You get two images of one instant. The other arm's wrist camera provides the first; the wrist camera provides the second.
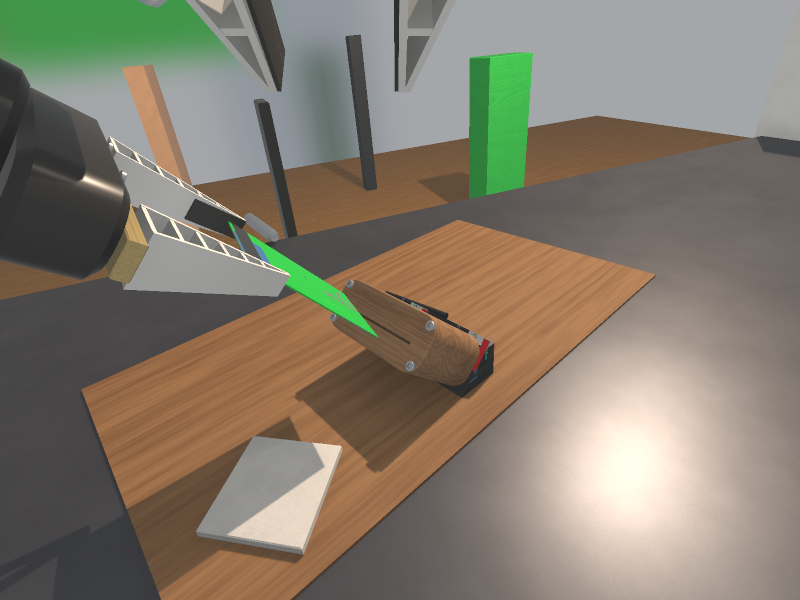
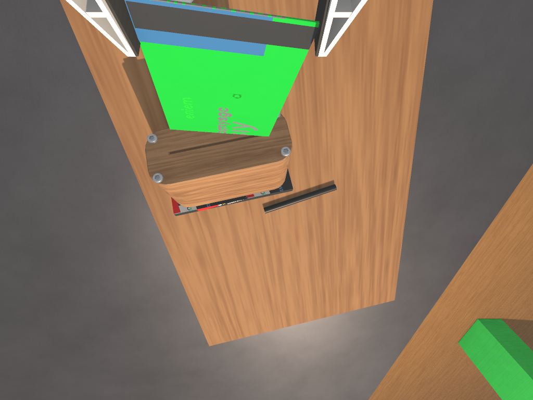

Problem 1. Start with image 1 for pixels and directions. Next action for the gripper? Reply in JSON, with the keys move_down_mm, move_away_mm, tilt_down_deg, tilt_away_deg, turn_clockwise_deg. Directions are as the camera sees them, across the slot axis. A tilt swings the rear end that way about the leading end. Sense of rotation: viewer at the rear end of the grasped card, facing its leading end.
{"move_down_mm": 1.9, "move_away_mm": -5.4, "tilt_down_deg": 7, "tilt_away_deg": -7, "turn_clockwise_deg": -13}
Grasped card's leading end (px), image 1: (359, 314)
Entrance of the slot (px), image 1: (379, 325)
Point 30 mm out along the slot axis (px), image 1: (346, 312)
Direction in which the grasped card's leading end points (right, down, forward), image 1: [0.63, 0.44, 0.64]
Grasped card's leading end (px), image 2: (220, 132)
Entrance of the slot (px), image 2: (214, 143)
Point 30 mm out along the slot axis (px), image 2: (205, 117)
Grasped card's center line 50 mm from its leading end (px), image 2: (223, 82)
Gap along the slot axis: 14 mm
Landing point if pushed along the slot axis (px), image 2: (223, 143)
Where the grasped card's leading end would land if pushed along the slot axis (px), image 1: (374, 320)

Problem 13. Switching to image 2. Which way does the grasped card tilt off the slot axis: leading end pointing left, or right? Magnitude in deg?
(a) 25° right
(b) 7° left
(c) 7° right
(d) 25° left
b

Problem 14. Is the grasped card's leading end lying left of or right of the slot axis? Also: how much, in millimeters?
Right, 5 mm

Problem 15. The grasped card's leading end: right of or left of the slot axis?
Right
